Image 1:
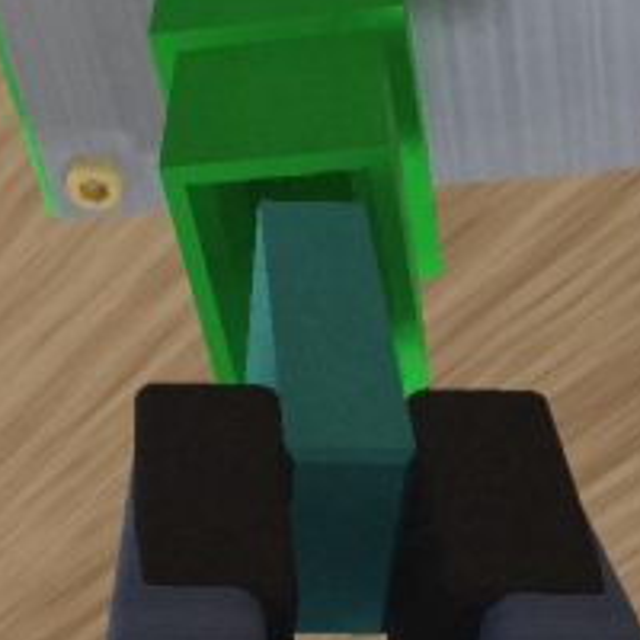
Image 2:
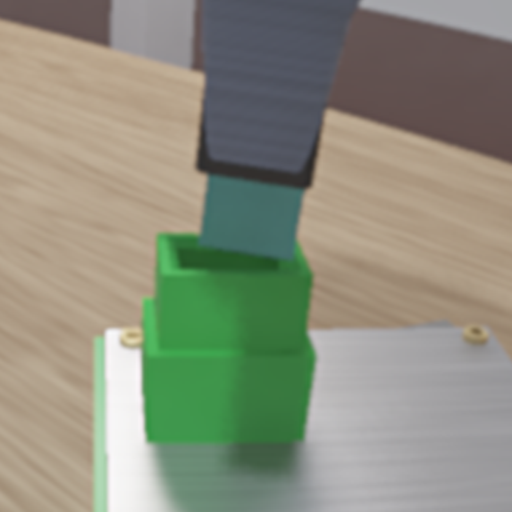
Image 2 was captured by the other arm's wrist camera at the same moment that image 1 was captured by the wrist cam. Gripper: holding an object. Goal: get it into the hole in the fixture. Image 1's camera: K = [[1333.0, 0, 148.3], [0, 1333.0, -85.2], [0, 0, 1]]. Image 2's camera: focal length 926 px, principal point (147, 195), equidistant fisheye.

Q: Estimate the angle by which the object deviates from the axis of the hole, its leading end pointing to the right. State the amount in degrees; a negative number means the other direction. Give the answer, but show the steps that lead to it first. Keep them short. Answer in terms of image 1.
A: Leading end at (302, 282)
20 mm back along its center line: (333, 507)
If it were straight, that would be at (299, 518)
The difference has a component of 33.6 px to the right
At about 16.19 px/mm, that's 33.6 / 16.19 = 2.1 mm
Its back end leans asin(2.1 / 20) = 6° that way, so its leading end points to the left
=> -6
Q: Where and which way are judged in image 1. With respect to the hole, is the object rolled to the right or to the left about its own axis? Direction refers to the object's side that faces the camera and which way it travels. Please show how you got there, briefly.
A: Across its leading end, its midline runs from (259, 281) to (344, 283)
Matched to the hole, that would run from (260, 289) to (344, 276)
So it's rolled about 14° to the right
=> Right
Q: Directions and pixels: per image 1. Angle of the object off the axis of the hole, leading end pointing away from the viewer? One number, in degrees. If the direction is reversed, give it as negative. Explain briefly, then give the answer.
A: Leading end at (302, 282)
20 mm back along its center line: (333, 507)
If it were straight, that would be at (299, 518)
The difference has a component of 10.9 px toward the viewer
At about 10.28 px/mm, that's 10.9 / 10.28 = 1.1 mm
Its back end leans asin(1.1 / 20) = 3° that way, so its leading end points away from the viewer
=> 3
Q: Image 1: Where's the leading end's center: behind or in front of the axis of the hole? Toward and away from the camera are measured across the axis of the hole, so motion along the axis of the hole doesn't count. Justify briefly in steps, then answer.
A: Image 1: leading end at (302, 282), hole at (299, 285)
Image 2: leading end at (247, 244), hole at (232, 253)
Let g be the gap along the axis, d the offset away from image 1's camera, and s the offset to the right in image 1
s ≈ 0.2 mm
In image 1 it looks -0.2 mm out along the axis: 0.71 g + 0.7 d = -0.2
In image 2 it looks 2.4 mm across the axis (right is positive): -1.0 d = 2.4
Solving: g = 2.1 mm, d = -2.4 mm
=> In front
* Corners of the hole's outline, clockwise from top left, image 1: (210, 198), (349, 185), (383, 367), (255, 375)
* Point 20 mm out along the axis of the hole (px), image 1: (296, 513)
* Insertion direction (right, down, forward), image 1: [0.11, -0.50, 0.86]
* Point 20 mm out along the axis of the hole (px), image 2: (241, 145)
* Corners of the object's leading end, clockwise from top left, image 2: (206, 228), (291, 242), (289, 260), (201, 246)
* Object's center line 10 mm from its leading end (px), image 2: (254, 193)
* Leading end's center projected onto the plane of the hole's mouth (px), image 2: (246, 254)
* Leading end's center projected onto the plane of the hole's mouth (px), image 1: (302, 263)
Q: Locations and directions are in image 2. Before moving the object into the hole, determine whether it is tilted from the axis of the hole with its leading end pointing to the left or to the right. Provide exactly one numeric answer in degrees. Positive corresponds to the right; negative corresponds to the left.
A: -3
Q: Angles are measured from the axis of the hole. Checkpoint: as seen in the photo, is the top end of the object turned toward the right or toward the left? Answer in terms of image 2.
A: right
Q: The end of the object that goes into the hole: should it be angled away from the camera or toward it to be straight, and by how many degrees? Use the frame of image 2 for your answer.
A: Toward the camera, 6°
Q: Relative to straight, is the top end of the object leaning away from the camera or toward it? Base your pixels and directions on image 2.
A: It leans 6 degrees toward the camera.
